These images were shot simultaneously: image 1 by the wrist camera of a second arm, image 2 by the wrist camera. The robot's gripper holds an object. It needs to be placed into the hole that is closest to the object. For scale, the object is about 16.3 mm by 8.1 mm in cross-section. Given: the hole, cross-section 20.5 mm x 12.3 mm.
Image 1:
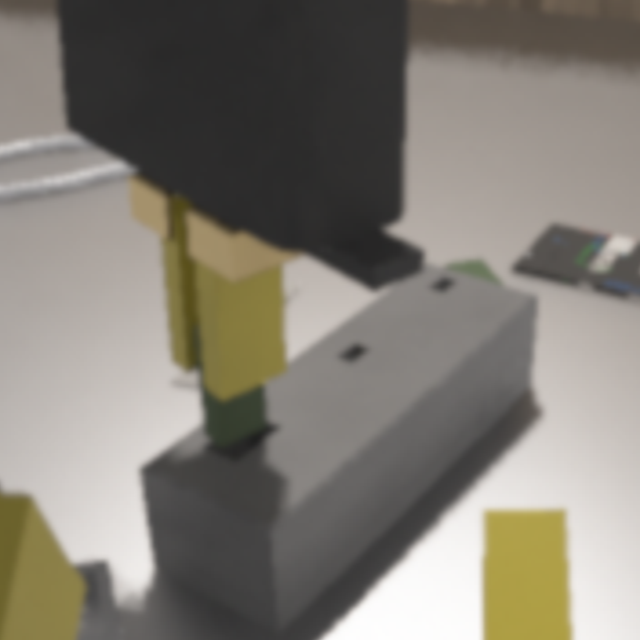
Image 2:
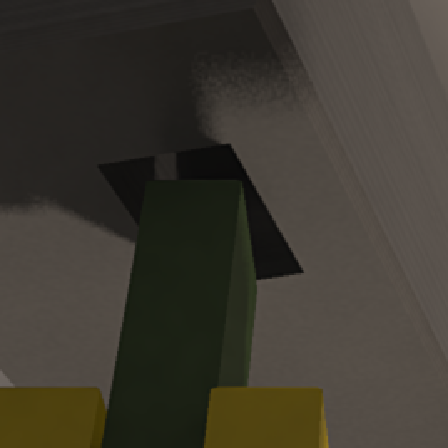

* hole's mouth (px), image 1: [242, 436]
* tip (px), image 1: [236, 432]
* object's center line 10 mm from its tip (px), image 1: [233, 402]
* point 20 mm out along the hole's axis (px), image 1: [238, 376]
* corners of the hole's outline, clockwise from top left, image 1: [201, 446], [248, 412], [282, 426], [236, 462]
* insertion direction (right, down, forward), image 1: [-0.04, 0.92, 0.38]
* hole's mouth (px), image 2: [205, 221]
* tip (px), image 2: [205, 229]
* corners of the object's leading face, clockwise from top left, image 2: [159, 179], [233, 179], [248, 276], [179, 276]
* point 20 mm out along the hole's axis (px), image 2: [178, 428]
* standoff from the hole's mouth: 0.20 cm
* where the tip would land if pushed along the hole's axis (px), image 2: [208, 210]
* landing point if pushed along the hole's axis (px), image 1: [236, 438]
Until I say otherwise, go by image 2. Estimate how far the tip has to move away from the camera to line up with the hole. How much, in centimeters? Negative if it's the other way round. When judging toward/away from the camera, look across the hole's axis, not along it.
+0.17
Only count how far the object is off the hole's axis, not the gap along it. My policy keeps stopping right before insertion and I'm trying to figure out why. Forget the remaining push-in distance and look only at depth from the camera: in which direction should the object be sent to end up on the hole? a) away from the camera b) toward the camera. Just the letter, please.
a
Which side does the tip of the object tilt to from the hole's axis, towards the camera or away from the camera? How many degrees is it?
0.6° away
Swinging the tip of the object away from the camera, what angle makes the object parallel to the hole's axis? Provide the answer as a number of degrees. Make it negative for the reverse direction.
-0.6
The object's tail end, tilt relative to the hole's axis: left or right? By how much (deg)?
0.2° left
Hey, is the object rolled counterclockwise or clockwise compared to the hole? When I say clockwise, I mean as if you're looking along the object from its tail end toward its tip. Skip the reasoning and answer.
clockwise
